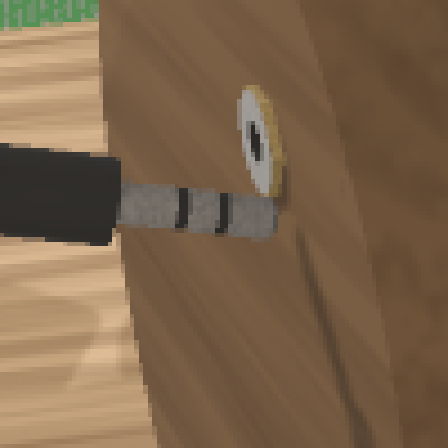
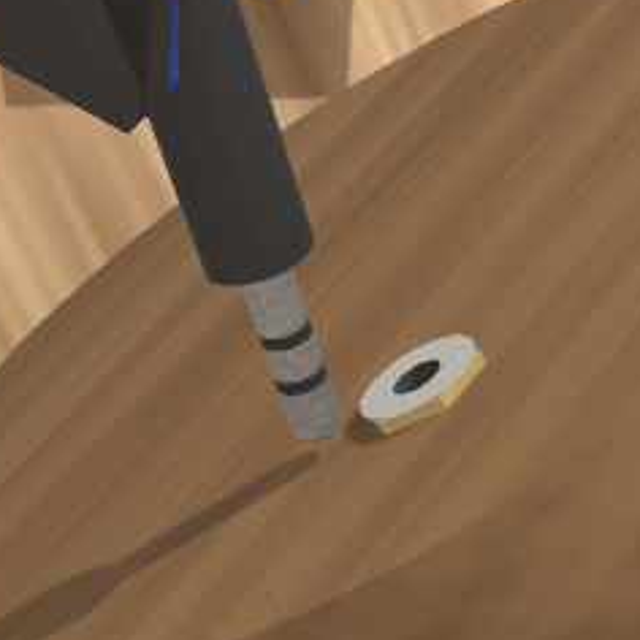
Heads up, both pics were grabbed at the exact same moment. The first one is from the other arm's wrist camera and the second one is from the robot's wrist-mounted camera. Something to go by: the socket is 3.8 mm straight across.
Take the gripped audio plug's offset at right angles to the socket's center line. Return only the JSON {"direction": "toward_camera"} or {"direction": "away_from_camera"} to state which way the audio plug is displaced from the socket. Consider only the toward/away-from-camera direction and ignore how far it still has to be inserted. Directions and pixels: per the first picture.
{"direction": "toward_camera"}
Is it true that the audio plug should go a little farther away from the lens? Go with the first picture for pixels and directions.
Yes
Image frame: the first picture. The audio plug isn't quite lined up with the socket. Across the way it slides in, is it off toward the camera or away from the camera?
toward
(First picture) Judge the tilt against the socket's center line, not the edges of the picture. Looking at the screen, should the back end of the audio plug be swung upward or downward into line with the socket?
downward
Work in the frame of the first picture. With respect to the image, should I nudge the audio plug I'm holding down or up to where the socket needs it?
up
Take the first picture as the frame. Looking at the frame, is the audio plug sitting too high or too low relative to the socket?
Too low
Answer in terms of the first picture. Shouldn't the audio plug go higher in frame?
Yes
